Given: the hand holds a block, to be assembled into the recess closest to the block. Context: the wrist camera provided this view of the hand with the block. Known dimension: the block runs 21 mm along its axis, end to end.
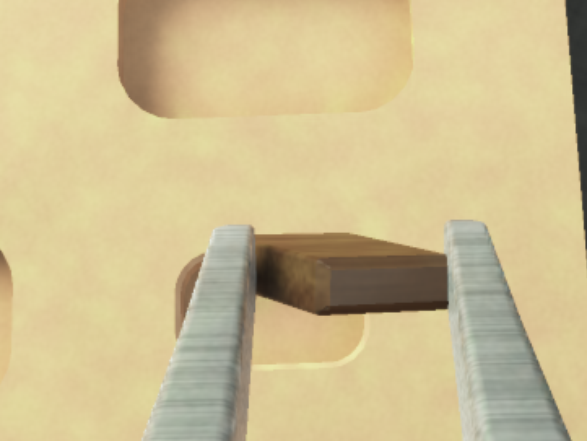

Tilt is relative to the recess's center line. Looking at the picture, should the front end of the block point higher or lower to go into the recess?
lower
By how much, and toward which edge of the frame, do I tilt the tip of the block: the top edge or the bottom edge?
11.7° toward the bottom edge
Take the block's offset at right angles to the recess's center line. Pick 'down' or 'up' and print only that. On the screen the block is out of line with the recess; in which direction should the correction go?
down
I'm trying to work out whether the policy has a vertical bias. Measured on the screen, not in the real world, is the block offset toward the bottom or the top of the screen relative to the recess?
Top
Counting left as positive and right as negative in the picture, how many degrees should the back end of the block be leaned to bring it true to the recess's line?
28.4°
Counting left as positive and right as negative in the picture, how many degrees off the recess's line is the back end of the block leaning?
-28.4°
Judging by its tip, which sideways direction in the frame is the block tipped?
Left
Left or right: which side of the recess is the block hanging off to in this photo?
right
